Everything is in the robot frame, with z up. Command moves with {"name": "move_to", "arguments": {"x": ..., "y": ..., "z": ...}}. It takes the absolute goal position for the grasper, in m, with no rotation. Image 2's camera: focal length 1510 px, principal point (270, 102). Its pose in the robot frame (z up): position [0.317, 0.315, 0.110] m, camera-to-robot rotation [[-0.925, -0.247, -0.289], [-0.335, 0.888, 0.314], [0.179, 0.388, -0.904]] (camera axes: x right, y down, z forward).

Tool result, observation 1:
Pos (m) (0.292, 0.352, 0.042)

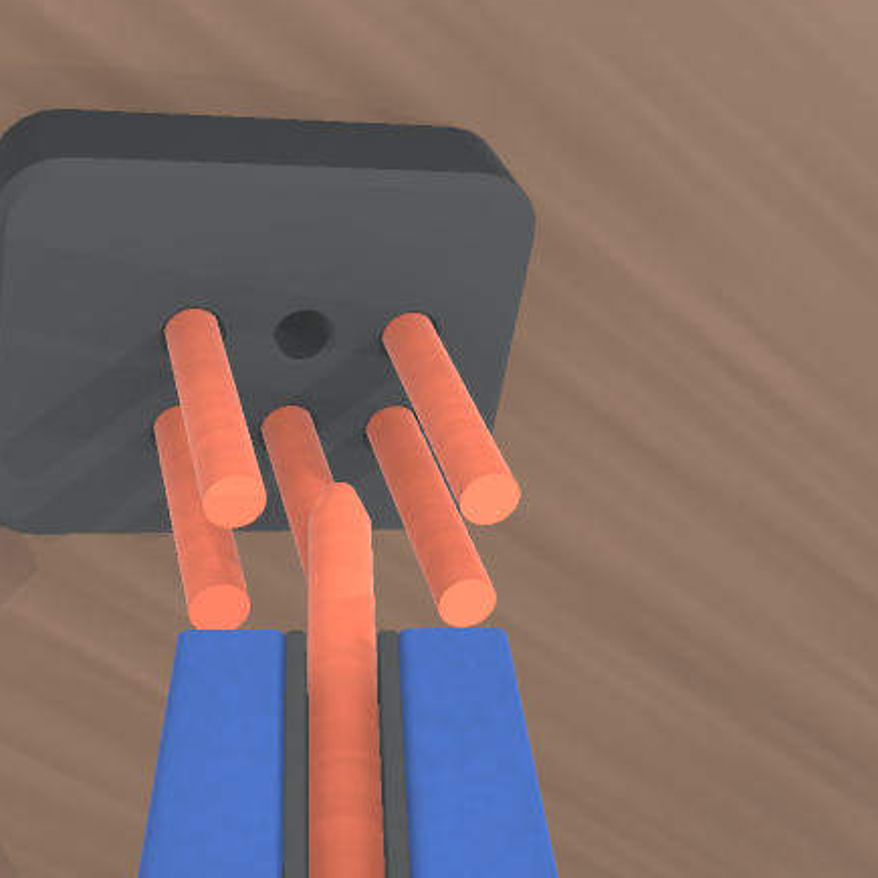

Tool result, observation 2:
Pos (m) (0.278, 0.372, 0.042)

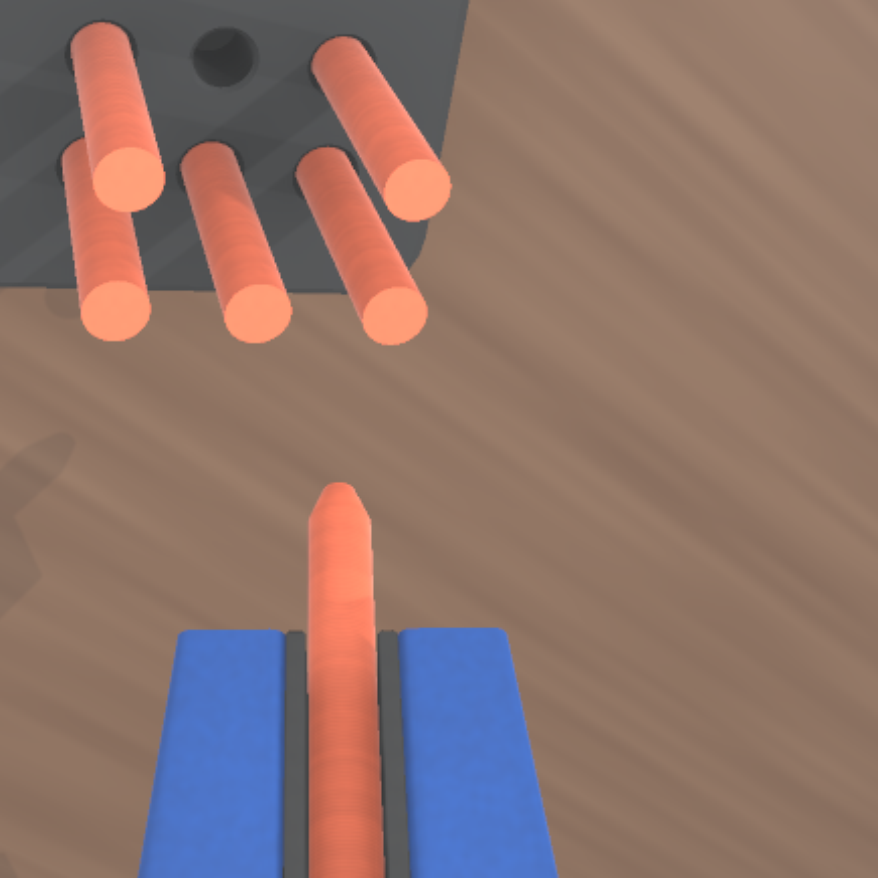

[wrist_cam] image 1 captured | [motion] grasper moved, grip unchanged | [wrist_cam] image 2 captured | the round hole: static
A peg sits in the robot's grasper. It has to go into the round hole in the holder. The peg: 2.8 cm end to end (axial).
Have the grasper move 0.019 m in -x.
{"name": "move_to", "arguments": {"x": 0.259, "y": 0.372, "z": 0.042}}

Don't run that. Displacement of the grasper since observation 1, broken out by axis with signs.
(-0.014, 0.020, 0.000)

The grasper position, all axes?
(0.278, 0.372, 0.042)
